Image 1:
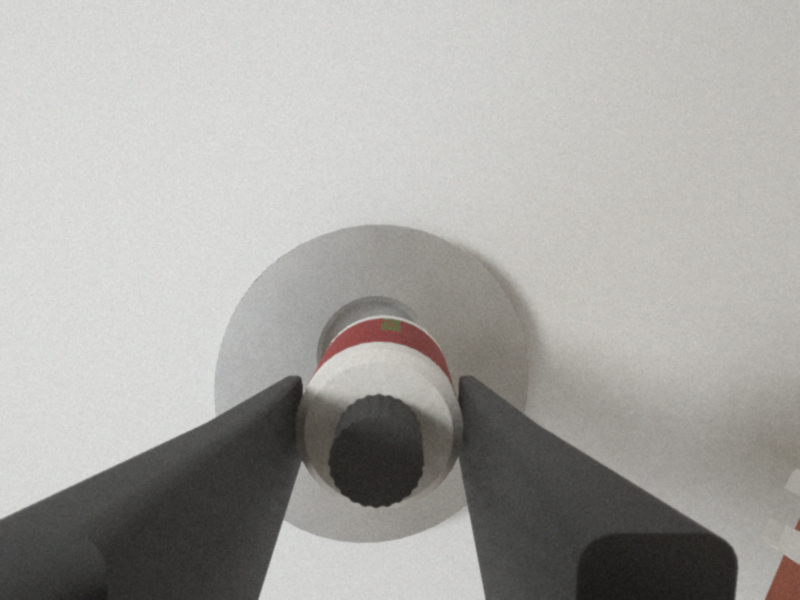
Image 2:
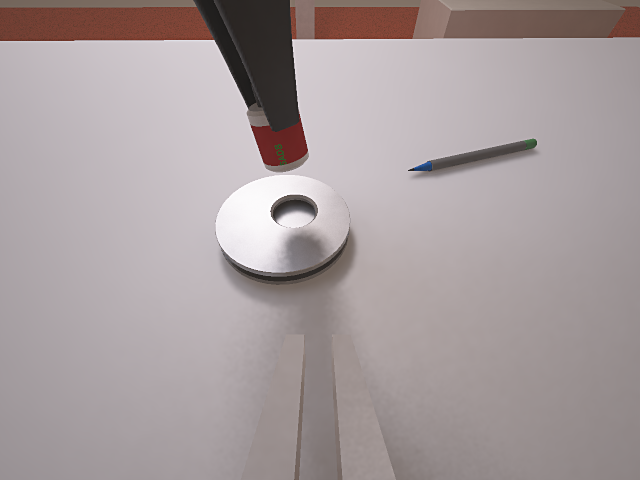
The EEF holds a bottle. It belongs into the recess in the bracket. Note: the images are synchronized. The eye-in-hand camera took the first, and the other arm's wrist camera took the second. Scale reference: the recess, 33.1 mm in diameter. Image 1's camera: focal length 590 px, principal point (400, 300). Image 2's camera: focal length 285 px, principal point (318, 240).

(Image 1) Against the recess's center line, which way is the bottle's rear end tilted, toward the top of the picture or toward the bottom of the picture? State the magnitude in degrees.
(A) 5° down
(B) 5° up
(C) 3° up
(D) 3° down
A
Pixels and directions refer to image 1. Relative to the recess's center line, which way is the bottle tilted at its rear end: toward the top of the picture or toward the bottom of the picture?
Down
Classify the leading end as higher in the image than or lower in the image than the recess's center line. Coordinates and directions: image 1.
Higher
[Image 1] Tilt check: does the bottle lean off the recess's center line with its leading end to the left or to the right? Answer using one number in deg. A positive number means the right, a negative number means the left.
15
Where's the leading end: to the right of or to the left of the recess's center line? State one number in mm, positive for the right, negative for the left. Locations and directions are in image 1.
-6
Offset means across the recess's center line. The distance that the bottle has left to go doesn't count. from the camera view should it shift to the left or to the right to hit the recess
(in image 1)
to the right
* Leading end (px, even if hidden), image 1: (384, 376)
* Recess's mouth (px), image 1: (375, 354)
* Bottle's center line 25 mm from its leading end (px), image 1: (381, 410)
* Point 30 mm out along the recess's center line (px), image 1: (399, 371)
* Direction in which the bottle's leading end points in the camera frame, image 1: [0.00, -0.15, 0.99]
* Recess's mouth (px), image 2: (294, 210)
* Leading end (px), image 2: (287, 162)
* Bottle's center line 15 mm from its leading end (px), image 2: (281, 141)
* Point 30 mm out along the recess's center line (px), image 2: (291, 179)
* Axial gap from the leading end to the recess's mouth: 39 mm
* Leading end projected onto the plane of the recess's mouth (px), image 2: (291, 204)
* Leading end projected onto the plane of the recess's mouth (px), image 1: (355, 353)
